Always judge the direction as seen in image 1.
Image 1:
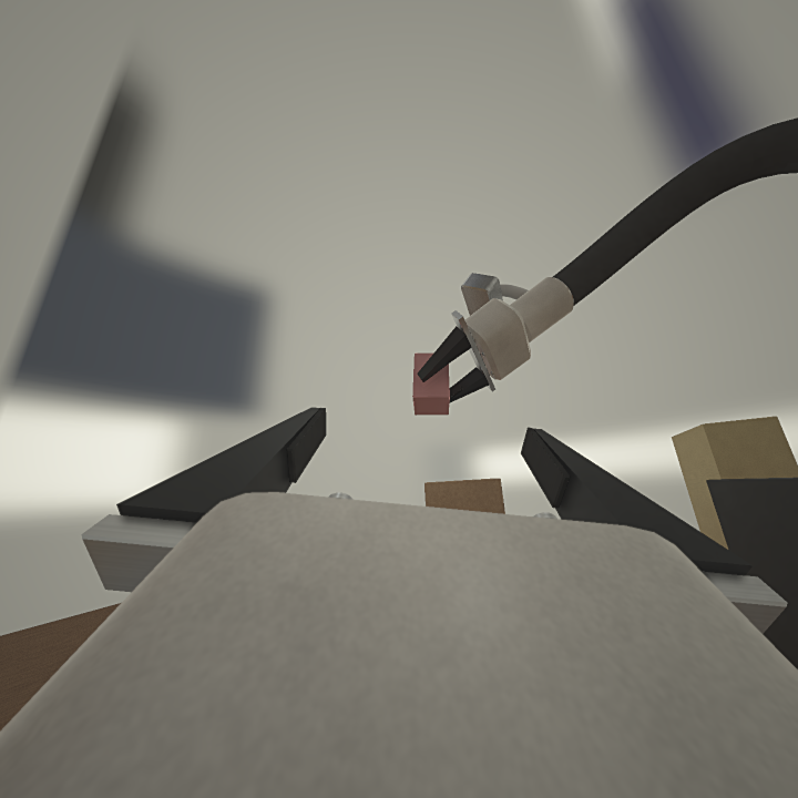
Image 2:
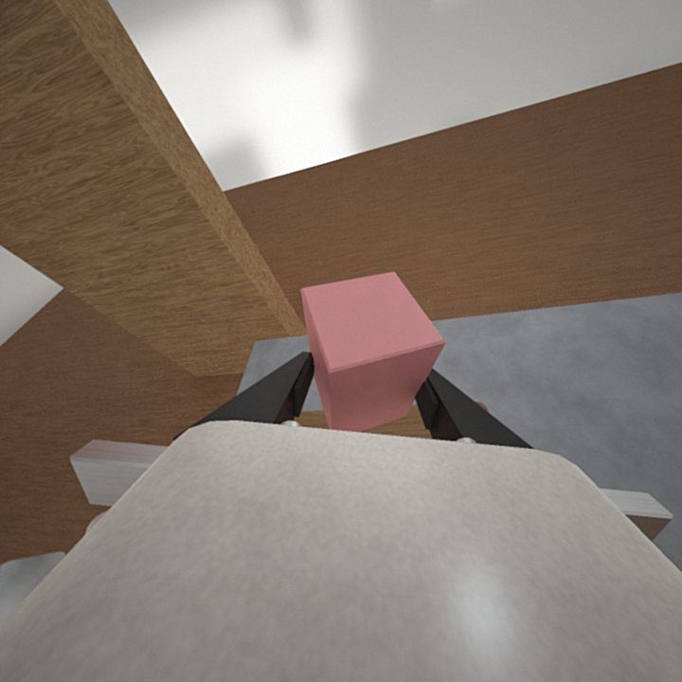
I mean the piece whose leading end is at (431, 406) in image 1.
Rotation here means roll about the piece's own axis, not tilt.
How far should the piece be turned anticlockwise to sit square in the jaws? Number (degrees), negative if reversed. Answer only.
23
